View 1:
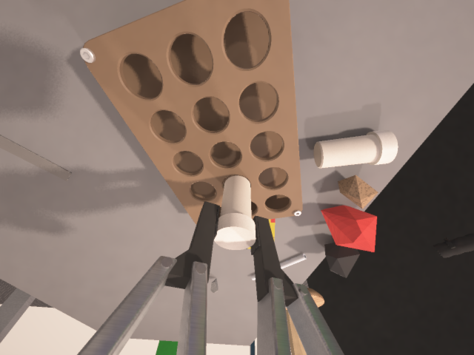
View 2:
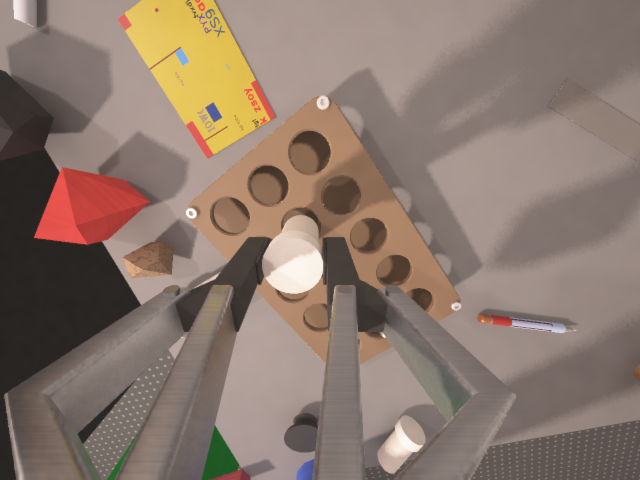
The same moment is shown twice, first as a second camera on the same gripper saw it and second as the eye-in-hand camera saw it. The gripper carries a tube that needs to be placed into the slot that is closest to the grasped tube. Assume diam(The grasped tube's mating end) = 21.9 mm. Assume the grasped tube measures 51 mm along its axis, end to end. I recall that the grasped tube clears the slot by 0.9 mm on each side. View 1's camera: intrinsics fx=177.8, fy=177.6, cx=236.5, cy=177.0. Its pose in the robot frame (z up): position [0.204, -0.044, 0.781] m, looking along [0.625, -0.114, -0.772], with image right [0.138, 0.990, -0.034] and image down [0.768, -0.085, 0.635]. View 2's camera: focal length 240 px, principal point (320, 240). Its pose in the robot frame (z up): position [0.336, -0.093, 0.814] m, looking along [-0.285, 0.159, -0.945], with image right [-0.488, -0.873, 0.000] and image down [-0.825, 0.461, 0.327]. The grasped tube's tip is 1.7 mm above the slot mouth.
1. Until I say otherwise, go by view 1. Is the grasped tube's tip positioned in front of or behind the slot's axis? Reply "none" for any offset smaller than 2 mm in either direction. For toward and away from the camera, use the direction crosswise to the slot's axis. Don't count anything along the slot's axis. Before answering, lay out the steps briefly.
View 1: tip at (237, 185), slot at (236, 186)
View 2: tip at (301, 231), slot at (300, 226)
Let g be the gap along the axis, d the offset away from view 1's camera, and s the offset to the right in view 1
s ≈ 0.8 mm
In view 1 it looks -0.9 mm out along the axis: 0.67 g + 0.74 d = -0.9
In view 2 it looks 3.2 mm out along the axis: 0.28 g - 0.78 d + 0.55 s = 3.2
Solving: g = 1.8 mm, d = -2.9 mm
Answer: In front
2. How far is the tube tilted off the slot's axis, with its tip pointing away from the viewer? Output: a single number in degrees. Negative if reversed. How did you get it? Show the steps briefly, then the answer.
Tip at (237, 185)
50 mm back along its center line: (234, 237)
If it were straight, that would be at (234, 238)
The difference has a component of 0.0 px toward the viewer
At about 0.88 px/mm, that's 0.0 / 0.88 = 0.0 mm
Its rear end leans asin(0.0 / 50) = 0° that way
Answer: 0
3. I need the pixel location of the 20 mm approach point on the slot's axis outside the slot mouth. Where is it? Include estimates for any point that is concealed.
(235, 203)
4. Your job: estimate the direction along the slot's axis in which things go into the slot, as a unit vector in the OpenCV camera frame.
[0.03, -0.63, 0.77]
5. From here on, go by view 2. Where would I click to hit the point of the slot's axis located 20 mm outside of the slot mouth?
(298, 236)
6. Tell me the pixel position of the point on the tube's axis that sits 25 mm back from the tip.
(297, 245)
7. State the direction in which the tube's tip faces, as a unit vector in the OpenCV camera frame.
[0.00, -0.33, 0.95]
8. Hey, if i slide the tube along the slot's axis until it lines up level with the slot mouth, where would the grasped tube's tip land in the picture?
(301, 230)
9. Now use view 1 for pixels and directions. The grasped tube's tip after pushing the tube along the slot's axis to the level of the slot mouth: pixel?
(237, 183)
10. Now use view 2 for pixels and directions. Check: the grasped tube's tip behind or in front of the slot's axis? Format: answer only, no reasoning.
Behind
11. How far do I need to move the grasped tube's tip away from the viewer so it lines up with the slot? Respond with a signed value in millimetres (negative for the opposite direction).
-2.8
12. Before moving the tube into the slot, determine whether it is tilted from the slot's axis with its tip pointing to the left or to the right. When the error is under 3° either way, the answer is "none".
none
